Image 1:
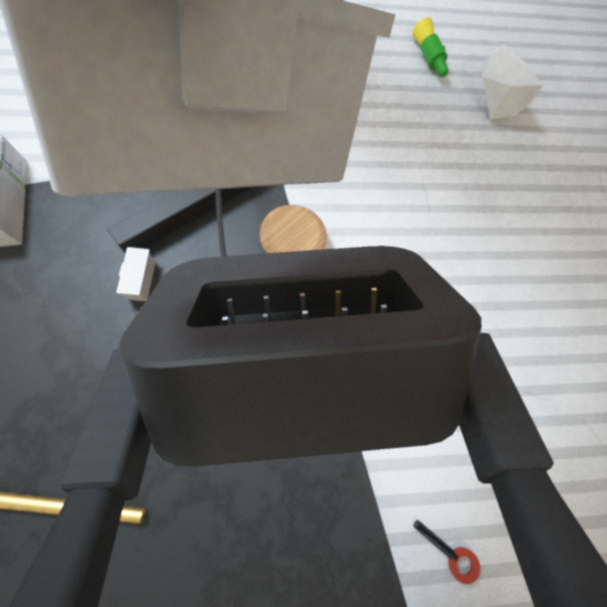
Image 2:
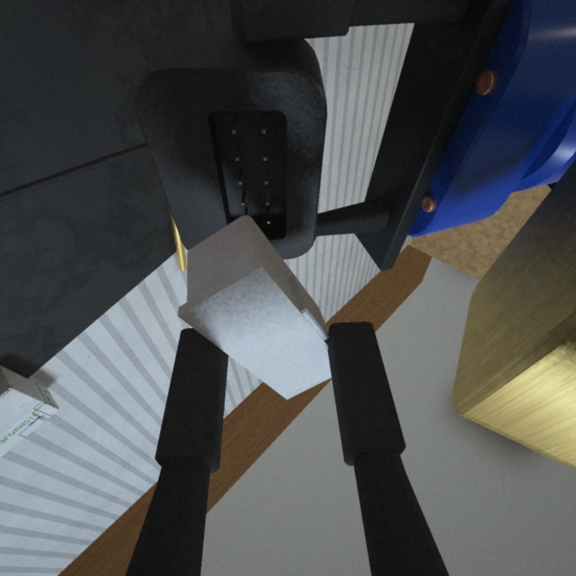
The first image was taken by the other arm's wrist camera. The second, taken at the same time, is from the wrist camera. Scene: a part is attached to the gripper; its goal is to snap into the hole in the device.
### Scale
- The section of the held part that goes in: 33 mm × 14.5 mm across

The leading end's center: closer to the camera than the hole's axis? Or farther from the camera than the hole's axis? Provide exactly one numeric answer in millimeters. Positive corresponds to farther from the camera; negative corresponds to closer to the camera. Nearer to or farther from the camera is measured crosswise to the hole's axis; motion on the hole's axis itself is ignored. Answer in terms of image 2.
11
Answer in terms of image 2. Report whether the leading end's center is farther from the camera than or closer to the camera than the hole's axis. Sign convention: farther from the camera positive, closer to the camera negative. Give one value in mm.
11
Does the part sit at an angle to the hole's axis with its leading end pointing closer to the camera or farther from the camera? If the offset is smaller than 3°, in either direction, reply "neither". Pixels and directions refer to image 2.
farther
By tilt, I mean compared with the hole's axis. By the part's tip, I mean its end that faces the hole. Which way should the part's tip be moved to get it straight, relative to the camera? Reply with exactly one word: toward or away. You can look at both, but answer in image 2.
toward
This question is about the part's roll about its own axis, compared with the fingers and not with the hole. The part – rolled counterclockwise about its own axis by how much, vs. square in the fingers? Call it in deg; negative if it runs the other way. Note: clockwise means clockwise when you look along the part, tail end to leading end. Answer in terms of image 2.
29
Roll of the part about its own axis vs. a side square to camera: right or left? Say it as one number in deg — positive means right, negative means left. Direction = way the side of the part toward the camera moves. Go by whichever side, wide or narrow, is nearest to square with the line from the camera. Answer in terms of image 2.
-21
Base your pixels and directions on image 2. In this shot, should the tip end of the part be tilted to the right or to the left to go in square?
It should be tilted to the right.
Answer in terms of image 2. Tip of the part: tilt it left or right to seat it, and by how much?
Right by 10°
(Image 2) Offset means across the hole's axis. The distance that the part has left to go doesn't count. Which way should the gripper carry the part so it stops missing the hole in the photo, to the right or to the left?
It should carry it to the left.
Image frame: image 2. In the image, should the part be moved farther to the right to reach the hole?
No
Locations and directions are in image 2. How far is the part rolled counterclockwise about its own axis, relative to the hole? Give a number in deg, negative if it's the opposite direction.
28
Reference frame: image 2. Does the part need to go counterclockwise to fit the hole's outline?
No
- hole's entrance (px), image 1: [303, 294]
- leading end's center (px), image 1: [208, 165]
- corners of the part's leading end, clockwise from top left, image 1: [44, 145], [293, 147], [347, 182], [54, 198]
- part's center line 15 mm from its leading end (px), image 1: [207, 8]
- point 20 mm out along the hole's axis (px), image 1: [295, 155]
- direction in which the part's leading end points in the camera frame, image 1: [-0.16, 0.77, 0.62]
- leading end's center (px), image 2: [261, 284]
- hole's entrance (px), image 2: [253, 187]
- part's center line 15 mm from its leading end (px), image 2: [274, 336]
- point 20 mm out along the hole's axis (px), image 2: [249, 252]
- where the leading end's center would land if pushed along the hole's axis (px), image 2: [263, 223]
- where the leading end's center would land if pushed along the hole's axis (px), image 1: [231, 304]
